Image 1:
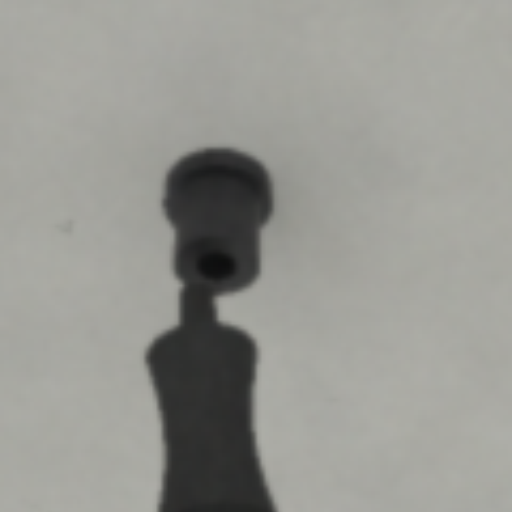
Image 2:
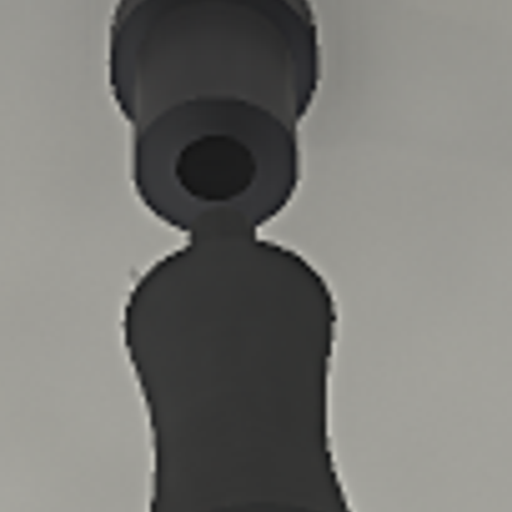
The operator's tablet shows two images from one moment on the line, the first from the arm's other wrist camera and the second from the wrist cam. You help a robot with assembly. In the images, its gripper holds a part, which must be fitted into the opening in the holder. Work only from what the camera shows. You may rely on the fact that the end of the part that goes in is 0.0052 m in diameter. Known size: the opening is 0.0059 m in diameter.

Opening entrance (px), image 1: (216, 266)
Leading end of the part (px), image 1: (196, 294)
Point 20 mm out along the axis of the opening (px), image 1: (214, 382)
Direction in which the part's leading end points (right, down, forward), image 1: [-0.09, -0.68, 0.73]
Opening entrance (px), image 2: (215, 168)
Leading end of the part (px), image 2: (221, 234)
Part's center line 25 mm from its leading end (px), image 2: (241, 454)
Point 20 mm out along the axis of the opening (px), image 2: (219, 352)
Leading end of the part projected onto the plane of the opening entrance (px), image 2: (220, 208)
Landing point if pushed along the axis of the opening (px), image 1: (197, 277)
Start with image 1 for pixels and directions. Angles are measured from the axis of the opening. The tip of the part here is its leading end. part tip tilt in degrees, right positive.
-5
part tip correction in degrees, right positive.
5
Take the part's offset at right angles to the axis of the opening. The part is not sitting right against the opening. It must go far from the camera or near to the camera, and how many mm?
Near to the camera, by 2.5 mm.
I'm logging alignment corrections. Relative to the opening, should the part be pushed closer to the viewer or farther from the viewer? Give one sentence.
It should be pushed closer to the viewer.
